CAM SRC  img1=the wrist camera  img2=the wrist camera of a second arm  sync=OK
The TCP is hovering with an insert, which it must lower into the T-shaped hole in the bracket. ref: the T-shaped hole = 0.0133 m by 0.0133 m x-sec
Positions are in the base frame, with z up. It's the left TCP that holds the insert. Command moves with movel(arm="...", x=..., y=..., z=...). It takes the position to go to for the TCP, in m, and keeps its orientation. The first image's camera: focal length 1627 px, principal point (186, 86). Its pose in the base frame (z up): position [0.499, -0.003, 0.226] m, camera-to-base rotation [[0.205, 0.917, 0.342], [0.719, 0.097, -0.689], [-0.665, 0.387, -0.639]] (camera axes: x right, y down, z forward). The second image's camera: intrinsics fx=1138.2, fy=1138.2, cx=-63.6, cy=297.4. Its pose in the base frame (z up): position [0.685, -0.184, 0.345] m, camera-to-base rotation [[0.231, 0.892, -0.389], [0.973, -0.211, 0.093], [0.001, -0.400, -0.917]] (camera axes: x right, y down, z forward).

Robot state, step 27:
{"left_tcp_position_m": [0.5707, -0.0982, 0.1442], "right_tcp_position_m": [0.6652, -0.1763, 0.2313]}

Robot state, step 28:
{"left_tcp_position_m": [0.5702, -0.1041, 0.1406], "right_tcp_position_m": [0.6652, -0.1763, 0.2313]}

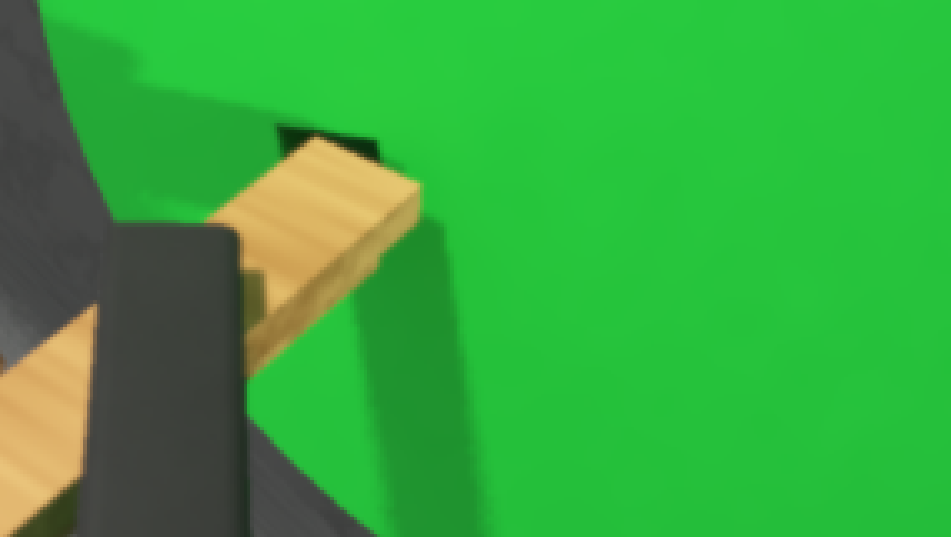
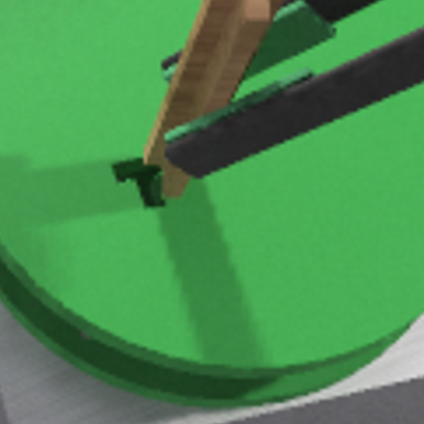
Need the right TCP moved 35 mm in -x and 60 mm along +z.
movel(arm="right", x=0.6302, y=-0.1763, z=0.2913)
